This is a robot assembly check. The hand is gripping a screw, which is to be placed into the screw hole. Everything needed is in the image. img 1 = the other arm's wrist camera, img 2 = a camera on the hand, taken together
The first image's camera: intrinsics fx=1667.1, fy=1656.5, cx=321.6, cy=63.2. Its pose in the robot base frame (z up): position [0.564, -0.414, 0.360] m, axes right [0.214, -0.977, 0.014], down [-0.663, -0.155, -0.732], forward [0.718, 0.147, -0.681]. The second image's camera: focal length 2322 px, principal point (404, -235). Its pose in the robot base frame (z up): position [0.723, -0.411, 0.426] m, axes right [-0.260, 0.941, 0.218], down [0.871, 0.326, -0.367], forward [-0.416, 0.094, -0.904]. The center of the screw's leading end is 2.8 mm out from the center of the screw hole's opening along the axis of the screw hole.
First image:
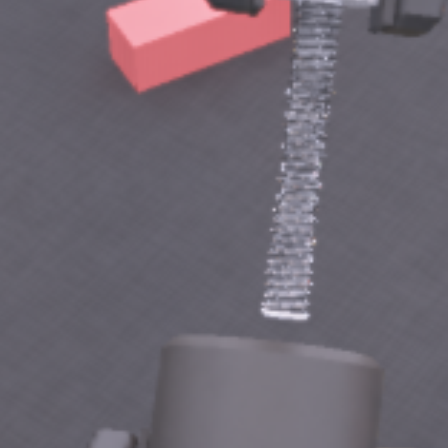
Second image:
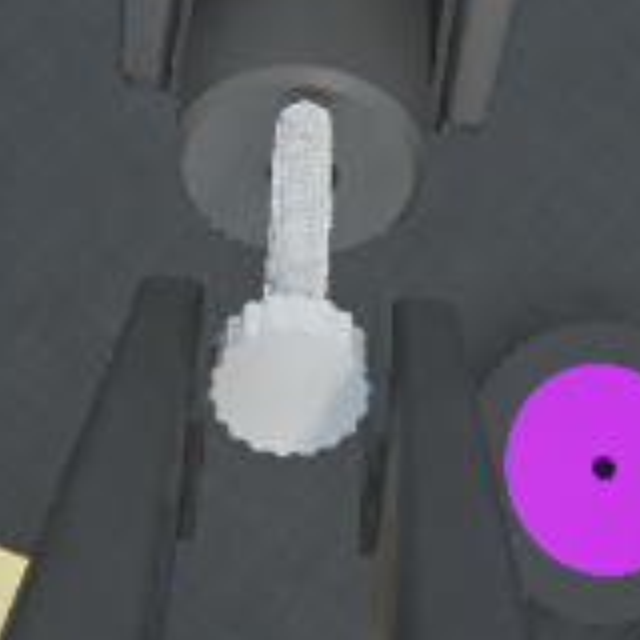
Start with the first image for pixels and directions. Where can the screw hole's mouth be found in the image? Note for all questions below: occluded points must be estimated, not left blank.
(270, 348)
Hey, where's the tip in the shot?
(284, 316)
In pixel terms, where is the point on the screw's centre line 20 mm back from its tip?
(306, 121)
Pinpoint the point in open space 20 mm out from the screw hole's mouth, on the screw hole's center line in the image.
(290, 165)
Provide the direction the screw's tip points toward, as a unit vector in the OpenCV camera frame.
[-0.11, 0.99, -0.06]
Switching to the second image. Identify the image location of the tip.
(304, 124)
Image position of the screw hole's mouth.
(302, 174)
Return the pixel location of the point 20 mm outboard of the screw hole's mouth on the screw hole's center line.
(288, 341)
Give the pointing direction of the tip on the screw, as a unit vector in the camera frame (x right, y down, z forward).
[-0.01, -0.40, 0.92]
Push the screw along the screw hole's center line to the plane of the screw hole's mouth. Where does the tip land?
(306, 103)
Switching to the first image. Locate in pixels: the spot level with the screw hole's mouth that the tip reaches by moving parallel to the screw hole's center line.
(281, 343)
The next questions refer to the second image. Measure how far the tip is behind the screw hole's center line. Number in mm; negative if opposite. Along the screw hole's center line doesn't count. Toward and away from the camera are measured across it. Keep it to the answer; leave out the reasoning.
-9
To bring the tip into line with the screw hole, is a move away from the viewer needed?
yes
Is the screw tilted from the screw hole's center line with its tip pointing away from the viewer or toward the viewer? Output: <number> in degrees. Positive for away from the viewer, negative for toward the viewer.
10.5
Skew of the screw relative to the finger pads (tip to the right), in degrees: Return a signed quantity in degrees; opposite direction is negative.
-0.8
